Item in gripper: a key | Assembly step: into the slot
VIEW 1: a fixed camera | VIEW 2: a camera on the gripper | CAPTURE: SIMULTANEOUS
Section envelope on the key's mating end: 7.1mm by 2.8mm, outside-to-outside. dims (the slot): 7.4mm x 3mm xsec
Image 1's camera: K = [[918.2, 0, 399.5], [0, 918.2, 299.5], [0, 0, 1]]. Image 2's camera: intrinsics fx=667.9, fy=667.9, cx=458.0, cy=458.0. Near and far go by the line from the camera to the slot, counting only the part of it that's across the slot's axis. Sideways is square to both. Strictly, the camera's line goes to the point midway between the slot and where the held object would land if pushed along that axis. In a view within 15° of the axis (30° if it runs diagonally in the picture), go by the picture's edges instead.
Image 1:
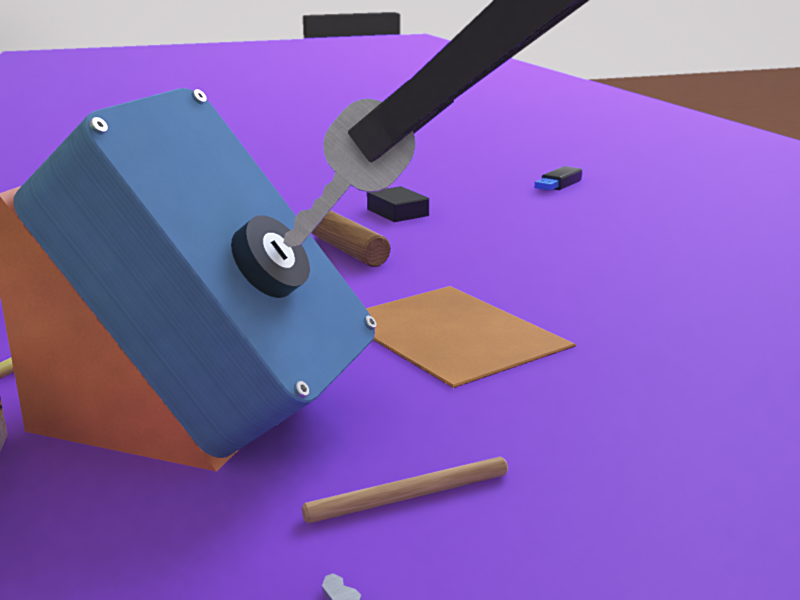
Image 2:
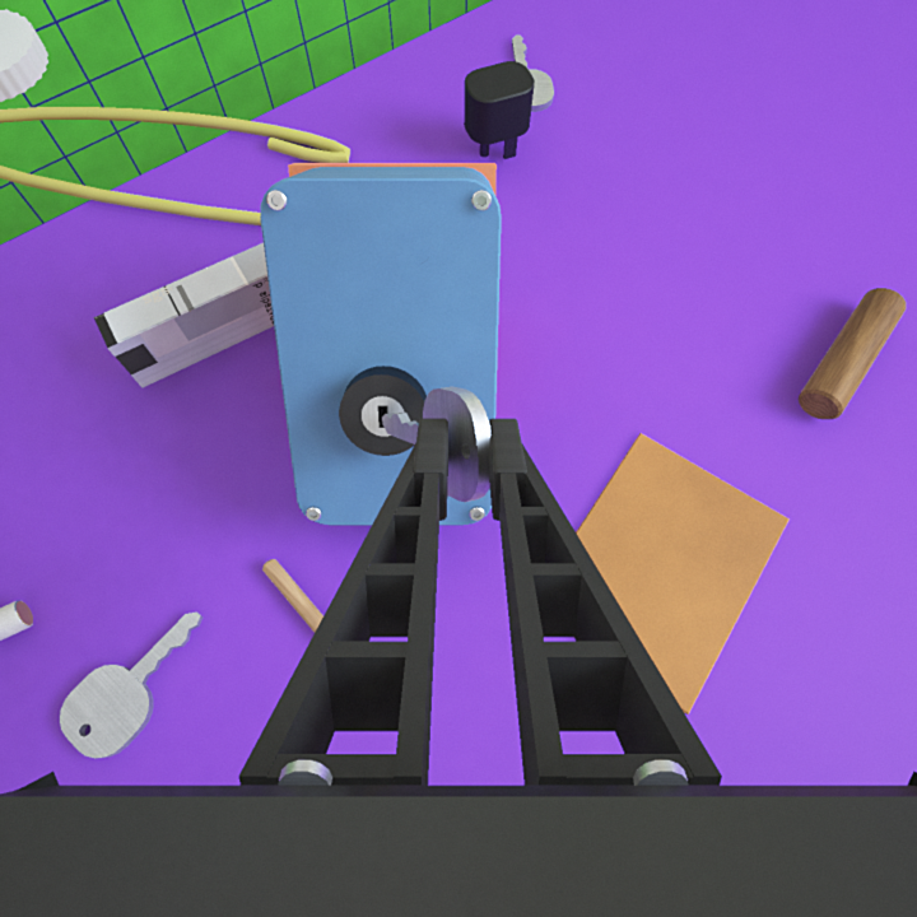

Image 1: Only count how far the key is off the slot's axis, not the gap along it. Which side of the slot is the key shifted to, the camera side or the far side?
The far side, 1.2 mm.

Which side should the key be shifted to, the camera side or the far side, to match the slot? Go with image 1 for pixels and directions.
The camera side, 1.2 mm.

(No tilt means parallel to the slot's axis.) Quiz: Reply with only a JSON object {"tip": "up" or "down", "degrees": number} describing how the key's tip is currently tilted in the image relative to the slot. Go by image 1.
{"tip": "down", "degrees": 11.4}

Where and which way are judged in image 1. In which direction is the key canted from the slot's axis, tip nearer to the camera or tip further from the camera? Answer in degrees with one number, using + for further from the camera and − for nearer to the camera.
-31.0
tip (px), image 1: (285, 245)
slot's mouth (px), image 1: (279, 250)
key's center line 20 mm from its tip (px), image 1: (325, 197)
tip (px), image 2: (386, 419)
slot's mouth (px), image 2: (383, 416)
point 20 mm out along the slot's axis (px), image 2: (375, 445)
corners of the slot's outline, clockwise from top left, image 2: (377, 405), (387, 405), (388, 427), (378, 427)
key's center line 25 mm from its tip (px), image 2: (424, 432)
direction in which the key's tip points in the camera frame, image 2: [-0.49, -0.19, 0.85]
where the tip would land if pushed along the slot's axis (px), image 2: (387, 416)
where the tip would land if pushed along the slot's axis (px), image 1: (280, 249)

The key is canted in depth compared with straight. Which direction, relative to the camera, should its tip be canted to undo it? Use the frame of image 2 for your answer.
Toward the camera

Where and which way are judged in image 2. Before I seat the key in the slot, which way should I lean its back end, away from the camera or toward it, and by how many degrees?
Away from the camera, by 22.3 degrees.
